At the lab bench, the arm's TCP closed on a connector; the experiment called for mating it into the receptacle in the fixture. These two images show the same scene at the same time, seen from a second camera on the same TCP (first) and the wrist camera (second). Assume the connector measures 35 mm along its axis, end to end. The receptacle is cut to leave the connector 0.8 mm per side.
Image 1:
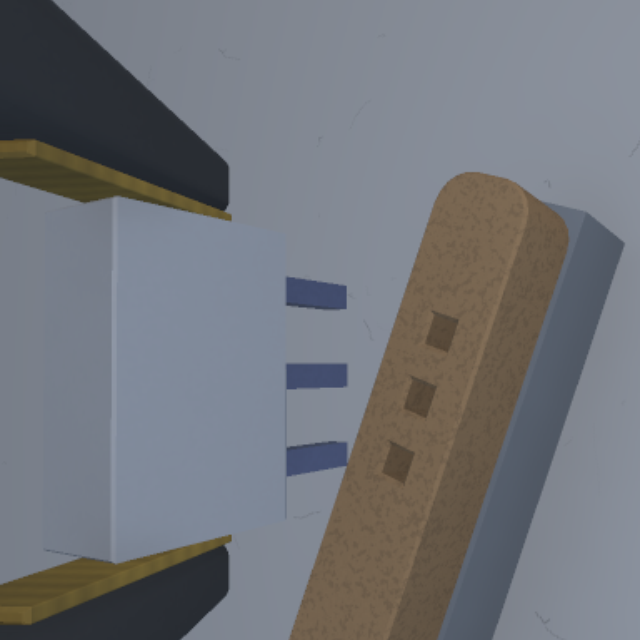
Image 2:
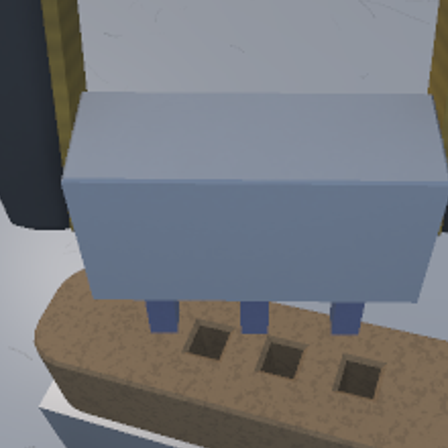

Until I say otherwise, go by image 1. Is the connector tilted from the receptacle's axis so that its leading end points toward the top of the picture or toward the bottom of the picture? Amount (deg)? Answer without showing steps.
6.3° up

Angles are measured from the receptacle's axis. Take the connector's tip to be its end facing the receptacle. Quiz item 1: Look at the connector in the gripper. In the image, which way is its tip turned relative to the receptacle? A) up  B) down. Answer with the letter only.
A

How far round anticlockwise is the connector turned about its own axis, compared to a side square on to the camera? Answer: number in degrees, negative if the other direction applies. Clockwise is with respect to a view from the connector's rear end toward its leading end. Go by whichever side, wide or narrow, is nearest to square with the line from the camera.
0.0

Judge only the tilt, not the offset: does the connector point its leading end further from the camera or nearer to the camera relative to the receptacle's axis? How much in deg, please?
0.6° nearer

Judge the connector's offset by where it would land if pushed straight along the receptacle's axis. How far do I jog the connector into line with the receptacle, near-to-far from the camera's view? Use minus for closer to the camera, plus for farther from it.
-3.4 mm

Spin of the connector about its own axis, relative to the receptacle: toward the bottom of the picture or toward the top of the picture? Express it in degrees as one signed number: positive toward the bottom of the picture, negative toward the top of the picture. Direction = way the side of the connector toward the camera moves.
-18.4

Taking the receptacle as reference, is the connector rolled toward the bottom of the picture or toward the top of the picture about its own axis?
up

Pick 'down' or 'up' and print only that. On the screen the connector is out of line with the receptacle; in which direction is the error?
up

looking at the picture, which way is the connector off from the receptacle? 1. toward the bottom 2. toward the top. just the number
2
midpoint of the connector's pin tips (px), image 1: (338, 375)
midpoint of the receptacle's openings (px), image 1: (416, 398)
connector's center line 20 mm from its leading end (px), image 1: (213, 377)
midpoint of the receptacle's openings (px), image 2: (281, 357)
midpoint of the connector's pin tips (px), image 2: (254, 322)
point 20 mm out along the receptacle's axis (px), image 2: (270, 279)
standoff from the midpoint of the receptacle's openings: 14.8 mm
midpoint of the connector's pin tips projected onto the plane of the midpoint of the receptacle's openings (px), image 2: (264, 377)
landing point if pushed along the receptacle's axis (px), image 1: (402, 383)

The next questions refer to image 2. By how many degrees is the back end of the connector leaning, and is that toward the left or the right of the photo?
6.0°, toward the right.

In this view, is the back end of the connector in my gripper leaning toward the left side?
No

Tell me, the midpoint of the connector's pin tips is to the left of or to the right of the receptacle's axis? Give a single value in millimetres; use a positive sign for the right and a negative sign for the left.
-3.0

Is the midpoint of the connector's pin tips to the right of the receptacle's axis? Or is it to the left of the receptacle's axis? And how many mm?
3.0 mm left

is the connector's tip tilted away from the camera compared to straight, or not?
yes

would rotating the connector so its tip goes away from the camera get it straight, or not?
no
